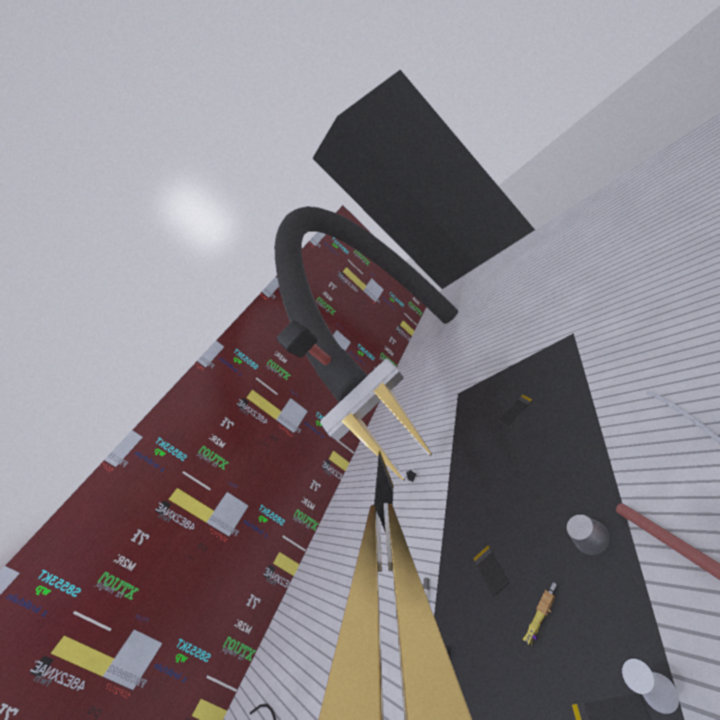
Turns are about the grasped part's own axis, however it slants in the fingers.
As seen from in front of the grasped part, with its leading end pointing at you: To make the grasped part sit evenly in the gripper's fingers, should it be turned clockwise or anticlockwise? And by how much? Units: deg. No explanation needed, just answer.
anticlockwise, 17 deg
